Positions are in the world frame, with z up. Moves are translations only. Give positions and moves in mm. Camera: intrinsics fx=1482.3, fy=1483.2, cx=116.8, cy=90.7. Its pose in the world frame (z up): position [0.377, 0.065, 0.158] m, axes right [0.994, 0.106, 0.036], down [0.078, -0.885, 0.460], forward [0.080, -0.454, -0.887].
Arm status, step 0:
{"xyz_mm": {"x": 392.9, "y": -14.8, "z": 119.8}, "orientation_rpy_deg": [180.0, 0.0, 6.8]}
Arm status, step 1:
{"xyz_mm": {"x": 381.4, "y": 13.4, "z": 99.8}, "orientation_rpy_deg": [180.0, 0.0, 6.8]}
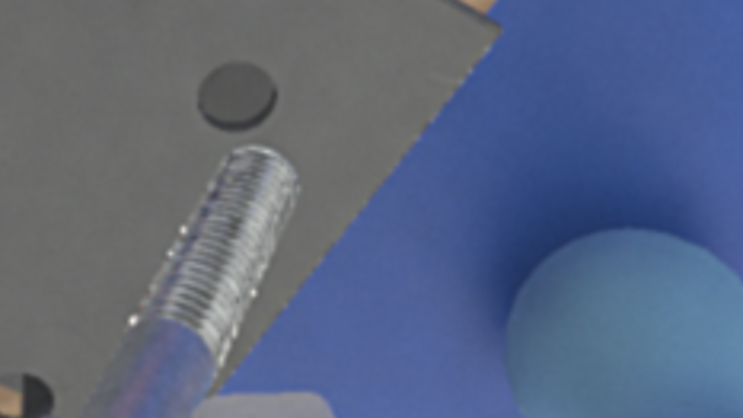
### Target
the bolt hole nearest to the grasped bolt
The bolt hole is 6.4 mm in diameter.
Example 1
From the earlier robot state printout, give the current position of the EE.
{"x": 381.4, "y": 13.4, "z": 99.8}
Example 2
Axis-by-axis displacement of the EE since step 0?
{"x": -11.5, "y": 28.2, "z": -20.0}
